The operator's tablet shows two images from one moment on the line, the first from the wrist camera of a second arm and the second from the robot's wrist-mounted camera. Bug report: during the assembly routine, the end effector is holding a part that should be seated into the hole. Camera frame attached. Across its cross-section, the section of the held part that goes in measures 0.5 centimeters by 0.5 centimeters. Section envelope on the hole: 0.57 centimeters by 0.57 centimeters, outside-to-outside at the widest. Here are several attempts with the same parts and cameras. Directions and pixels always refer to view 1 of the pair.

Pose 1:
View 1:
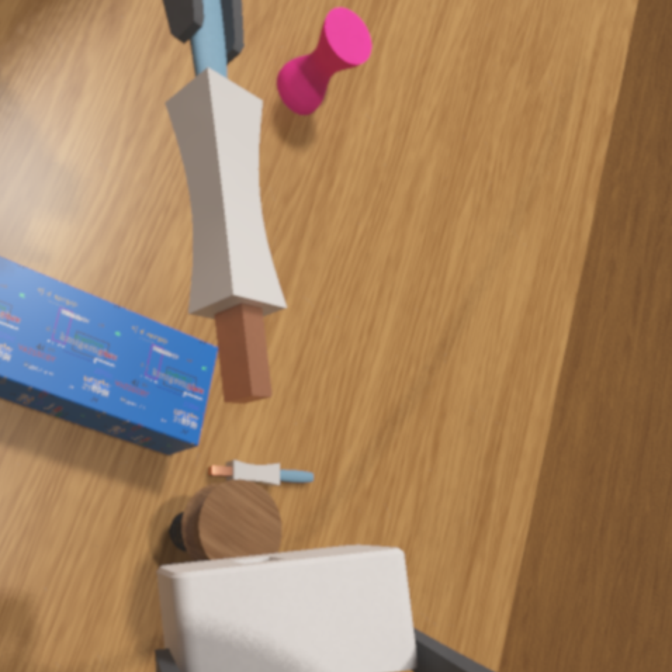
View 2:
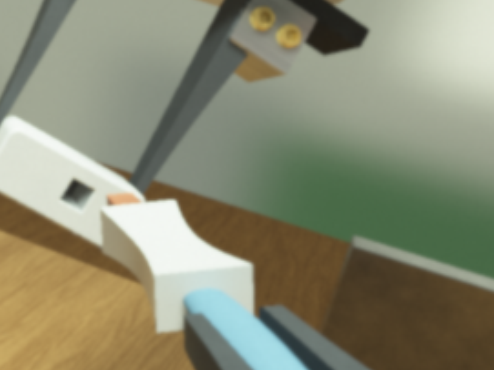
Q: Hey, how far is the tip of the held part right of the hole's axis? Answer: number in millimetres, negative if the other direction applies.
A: 1.3

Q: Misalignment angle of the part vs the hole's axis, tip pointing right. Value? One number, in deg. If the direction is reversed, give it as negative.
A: 0

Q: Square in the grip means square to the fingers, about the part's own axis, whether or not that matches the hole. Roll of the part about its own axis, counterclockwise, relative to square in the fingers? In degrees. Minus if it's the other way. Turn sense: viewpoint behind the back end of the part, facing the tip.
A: 0

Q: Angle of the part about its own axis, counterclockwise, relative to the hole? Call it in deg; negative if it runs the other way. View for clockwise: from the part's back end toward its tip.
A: 35

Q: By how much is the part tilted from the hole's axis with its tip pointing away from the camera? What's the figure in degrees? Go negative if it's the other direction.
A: 0

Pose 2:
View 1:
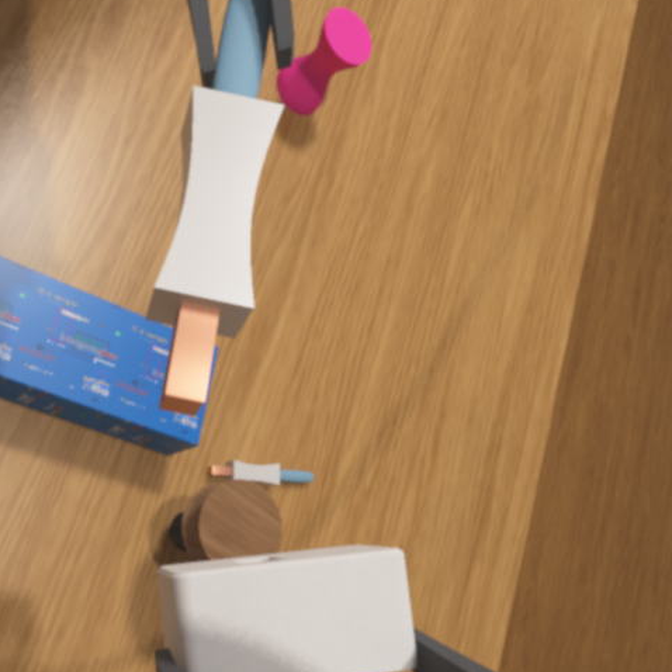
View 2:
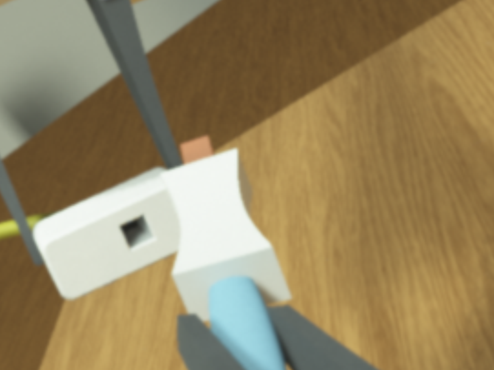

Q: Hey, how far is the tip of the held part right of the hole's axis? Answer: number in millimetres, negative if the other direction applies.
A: -8.2

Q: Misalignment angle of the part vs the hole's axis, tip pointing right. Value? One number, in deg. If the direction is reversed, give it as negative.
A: -14

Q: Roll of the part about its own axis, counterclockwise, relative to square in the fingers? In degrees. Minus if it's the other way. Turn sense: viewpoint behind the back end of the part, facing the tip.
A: 20

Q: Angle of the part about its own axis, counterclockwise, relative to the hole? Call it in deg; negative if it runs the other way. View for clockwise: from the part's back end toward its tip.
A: -1

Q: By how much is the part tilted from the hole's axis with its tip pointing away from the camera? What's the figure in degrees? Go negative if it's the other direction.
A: -15

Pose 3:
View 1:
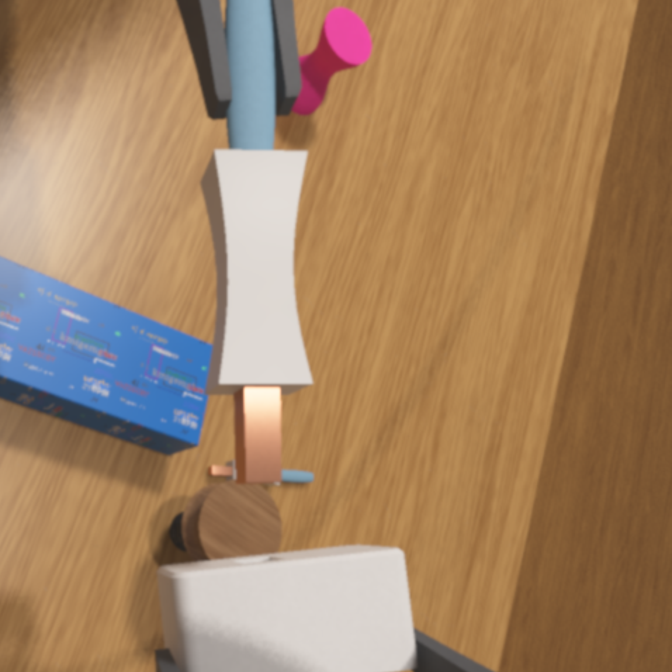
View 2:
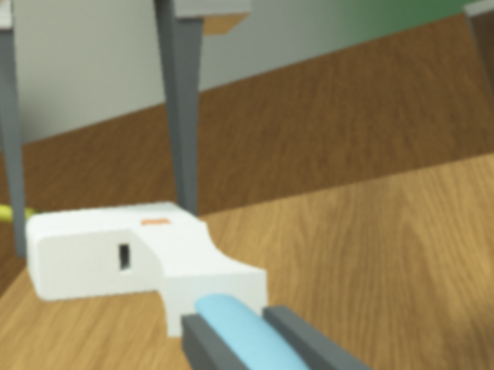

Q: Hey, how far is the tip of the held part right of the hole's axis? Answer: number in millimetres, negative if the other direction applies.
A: 1.3

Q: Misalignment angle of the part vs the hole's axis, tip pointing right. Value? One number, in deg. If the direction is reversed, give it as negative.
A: -5

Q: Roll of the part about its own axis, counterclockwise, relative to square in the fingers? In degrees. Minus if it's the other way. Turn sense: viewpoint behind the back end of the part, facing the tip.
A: -1

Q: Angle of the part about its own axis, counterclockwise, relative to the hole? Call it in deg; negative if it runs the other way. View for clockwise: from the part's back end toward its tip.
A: -1

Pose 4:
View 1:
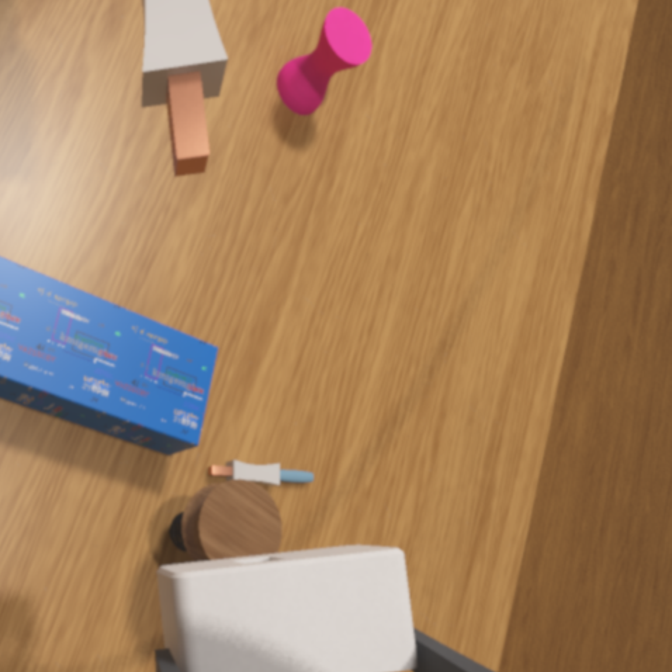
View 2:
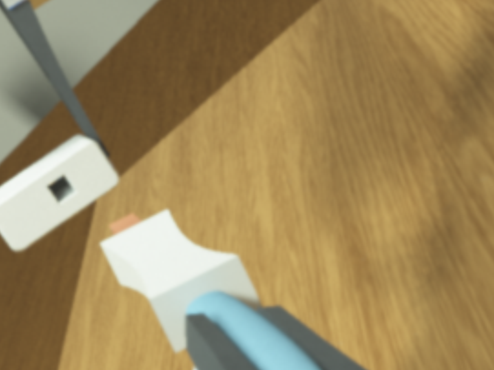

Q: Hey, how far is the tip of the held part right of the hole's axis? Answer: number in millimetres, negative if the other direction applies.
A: -3.3

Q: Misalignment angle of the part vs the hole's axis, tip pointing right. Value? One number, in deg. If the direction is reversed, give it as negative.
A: 0

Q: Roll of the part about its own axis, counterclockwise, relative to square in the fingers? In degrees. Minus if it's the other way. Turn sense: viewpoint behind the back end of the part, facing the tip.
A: 22

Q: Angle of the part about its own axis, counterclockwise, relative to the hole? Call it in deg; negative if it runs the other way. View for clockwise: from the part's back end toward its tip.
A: -8

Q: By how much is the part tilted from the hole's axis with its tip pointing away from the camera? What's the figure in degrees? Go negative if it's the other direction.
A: 0

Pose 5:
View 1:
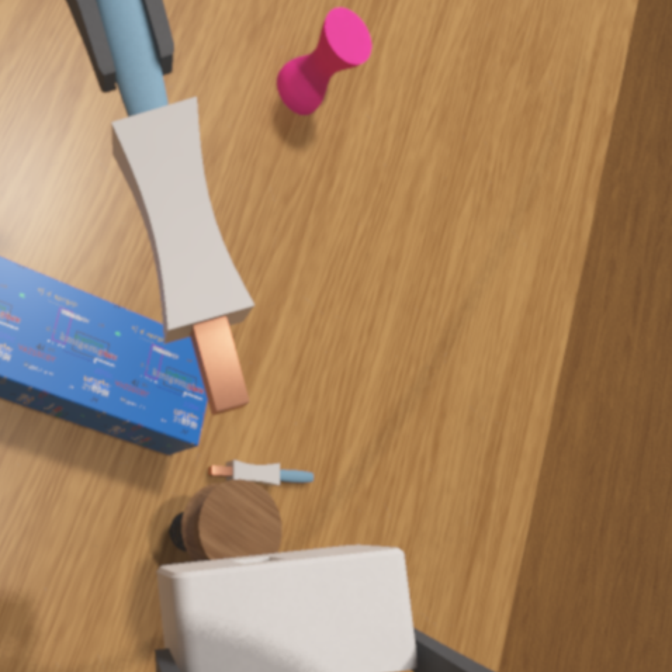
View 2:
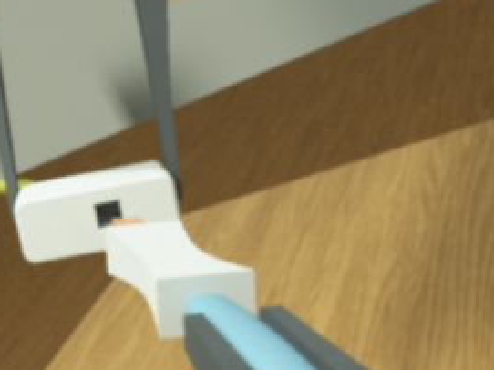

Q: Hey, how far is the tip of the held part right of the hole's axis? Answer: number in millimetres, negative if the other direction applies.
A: -1.5

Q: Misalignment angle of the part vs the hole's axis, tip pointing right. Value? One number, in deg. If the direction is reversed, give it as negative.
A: 9

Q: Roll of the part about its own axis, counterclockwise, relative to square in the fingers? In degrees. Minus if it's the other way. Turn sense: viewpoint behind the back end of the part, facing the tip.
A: 0

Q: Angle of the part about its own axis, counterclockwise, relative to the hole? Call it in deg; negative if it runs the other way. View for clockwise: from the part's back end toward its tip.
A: -7

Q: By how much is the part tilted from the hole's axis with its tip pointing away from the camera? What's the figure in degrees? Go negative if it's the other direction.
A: 3
